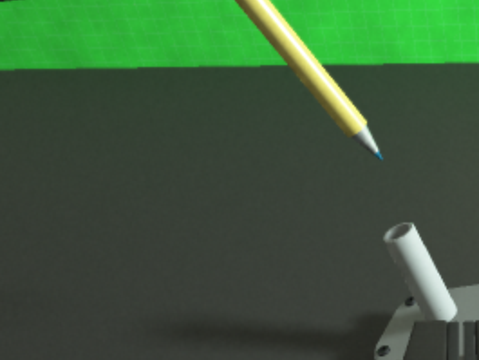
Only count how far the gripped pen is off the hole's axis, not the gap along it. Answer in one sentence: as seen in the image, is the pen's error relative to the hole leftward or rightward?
Its error is rightward.

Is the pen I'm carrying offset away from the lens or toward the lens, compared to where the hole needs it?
It's offset away from the lens.

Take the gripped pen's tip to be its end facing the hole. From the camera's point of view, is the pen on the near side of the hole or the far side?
The far side.

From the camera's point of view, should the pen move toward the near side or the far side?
Toward the near side.

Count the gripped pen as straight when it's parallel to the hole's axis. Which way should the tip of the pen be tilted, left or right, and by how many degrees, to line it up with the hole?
Left, 11 degrees

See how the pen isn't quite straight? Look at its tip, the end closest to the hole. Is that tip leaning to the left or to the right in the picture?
Right
